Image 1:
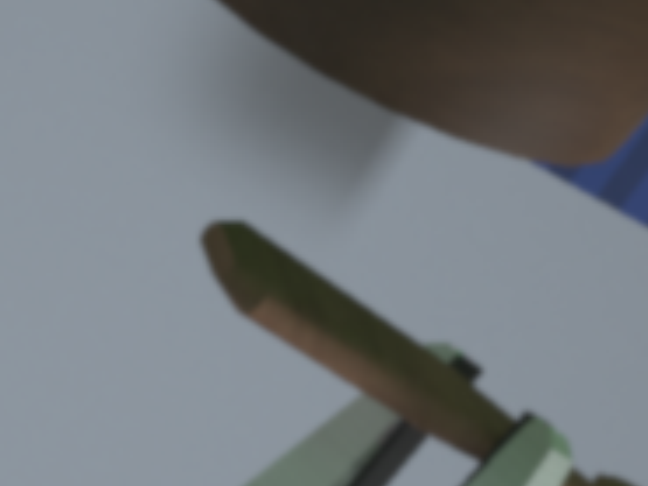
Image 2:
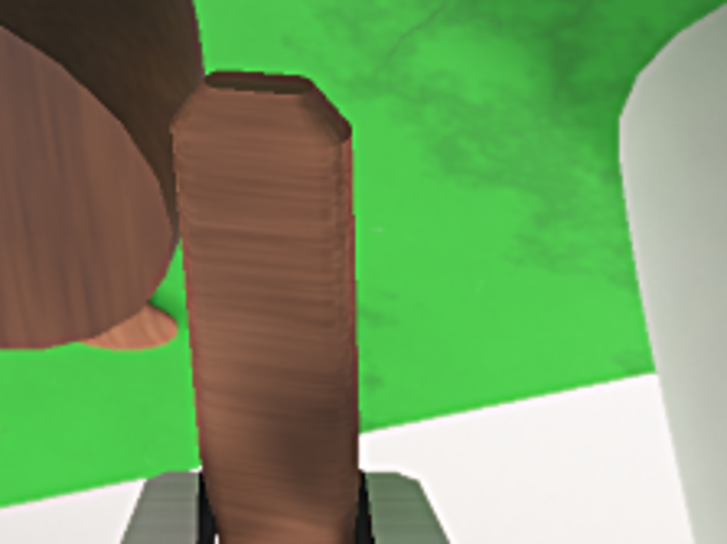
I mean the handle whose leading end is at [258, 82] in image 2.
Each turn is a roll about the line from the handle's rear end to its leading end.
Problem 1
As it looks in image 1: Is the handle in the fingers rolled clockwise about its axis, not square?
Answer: Yes

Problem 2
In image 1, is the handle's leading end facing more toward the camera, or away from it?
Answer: Toward
